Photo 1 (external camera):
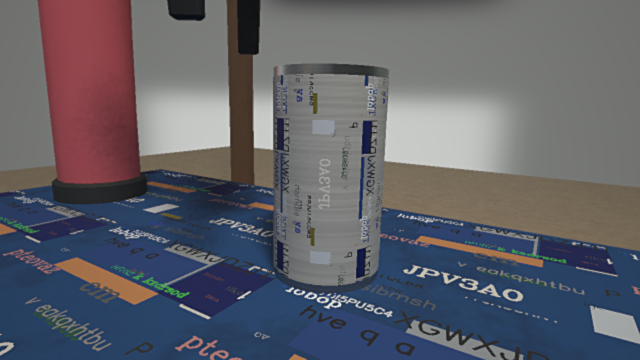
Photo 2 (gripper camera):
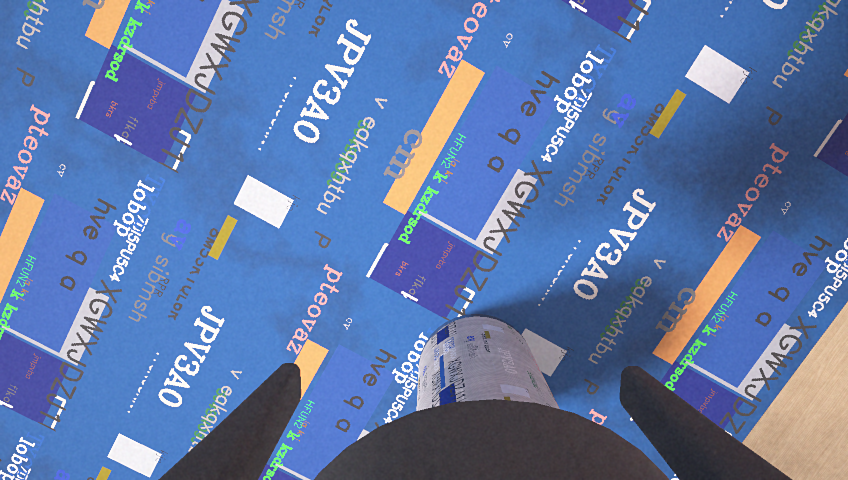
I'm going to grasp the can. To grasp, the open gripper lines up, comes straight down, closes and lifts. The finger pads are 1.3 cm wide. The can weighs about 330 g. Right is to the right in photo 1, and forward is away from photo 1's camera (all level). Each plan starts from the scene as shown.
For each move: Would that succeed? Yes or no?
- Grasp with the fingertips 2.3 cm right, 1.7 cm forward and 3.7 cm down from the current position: No
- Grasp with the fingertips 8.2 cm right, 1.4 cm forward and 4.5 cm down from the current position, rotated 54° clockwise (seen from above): No
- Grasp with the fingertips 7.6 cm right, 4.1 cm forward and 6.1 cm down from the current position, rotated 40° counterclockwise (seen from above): No
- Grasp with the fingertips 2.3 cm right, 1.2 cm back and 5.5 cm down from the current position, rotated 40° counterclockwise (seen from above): No
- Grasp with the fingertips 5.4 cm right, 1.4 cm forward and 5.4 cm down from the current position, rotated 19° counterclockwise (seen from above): Yes
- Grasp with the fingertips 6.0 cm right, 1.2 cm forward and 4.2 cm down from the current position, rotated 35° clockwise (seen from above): Yes
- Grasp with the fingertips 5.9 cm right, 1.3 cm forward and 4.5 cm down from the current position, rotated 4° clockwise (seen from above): Yes
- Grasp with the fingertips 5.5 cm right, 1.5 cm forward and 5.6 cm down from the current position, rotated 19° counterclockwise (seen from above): Yes
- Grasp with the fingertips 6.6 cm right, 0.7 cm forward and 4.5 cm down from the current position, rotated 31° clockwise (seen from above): Yes
